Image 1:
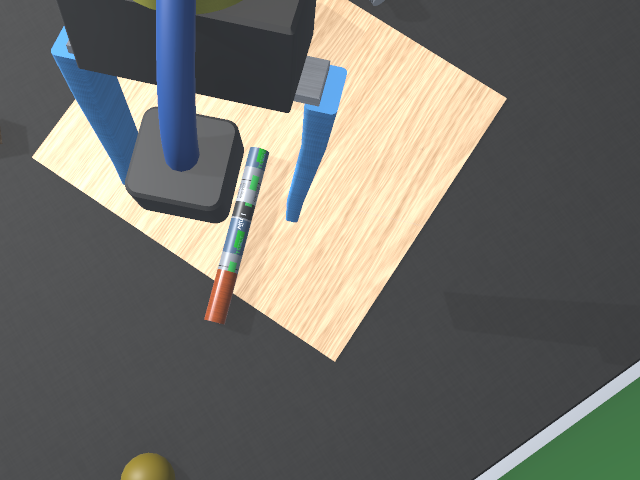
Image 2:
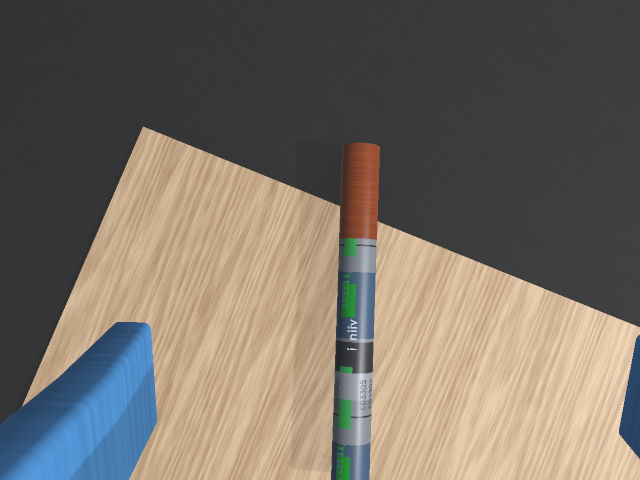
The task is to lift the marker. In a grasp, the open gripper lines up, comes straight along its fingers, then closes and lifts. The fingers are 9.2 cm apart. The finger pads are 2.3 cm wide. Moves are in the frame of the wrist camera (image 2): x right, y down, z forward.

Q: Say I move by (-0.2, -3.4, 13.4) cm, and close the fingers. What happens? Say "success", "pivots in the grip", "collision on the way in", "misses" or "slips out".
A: success

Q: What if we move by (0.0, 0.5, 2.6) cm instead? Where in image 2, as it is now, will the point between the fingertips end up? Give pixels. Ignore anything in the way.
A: (376, 374)

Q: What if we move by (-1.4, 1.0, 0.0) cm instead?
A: (320, 433)

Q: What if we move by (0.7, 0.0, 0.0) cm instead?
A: (428, 381)

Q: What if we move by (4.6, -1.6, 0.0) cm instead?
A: (627, 298)

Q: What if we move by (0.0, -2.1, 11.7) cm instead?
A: (354, 255)

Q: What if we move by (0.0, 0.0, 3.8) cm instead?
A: (371, 346)

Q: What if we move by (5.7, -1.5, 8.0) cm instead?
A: (532, 278)
